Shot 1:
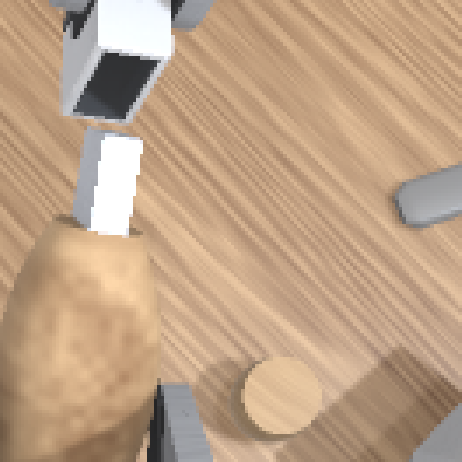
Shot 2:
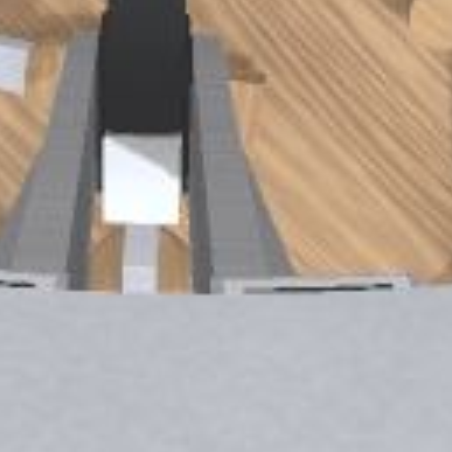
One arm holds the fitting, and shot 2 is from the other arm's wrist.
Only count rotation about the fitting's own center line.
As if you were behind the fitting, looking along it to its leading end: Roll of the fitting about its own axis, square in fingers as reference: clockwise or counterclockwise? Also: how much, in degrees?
Clockwise, 10 deg
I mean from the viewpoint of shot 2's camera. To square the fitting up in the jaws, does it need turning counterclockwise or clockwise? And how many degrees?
Clockwise, 10 deg
